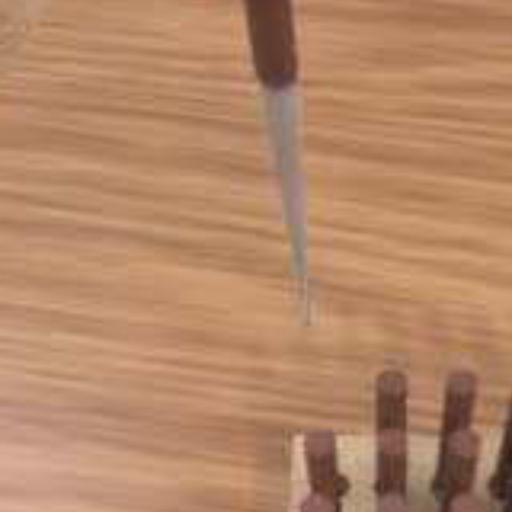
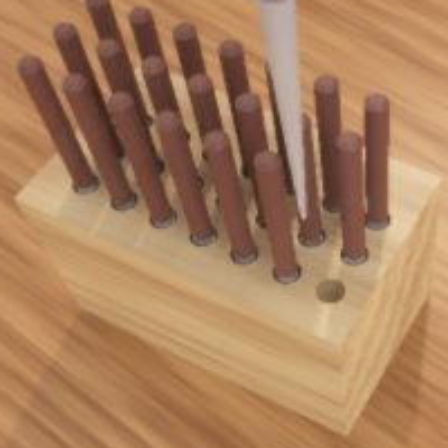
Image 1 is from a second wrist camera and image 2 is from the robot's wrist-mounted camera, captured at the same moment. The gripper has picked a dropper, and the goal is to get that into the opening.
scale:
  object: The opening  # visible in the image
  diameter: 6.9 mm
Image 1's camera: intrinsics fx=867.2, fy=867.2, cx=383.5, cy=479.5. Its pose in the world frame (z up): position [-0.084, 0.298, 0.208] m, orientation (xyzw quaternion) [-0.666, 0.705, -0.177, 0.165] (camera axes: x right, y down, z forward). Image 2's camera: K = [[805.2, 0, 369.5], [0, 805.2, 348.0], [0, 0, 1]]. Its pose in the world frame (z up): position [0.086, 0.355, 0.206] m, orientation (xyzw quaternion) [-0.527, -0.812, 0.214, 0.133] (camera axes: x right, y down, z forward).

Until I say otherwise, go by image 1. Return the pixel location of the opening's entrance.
(333, 485)
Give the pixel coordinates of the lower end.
(309, 324)
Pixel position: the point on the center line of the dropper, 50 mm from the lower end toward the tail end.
(274, 56)
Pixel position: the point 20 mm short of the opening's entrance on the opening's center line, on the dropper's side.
(327, 435)
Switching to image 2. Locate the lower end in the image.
(303, 216)
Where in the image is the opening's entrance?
(330, 290)
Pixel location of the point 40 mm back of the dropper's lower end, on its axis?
(280, 35)
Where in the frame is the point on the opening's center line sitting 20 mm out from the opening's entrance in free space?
(325, 238)
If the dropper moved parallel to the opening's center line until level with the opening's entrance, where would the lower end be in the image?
(318, 328)
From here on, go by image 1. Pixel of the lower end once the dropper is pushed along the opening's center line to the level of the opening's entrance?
(323, 443)
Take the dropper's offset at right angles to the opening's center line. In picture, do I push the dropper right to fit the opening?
Yes
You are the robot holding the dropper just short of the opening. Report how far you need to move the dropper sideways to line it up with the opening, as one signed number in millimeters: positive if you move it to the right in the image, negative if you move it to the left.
+1 mm
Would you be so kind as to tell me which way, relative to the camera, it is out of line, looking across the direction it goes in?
Away from the camera
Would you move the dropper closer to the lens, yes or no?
Yes
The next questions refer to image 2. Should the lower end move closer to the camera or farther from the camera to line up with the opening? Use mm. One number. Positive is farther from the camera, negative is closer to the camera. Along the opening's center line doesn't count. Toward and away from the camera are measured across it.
10
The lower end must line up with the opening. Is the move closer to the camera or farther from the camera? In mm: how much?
Farther, 10 mm
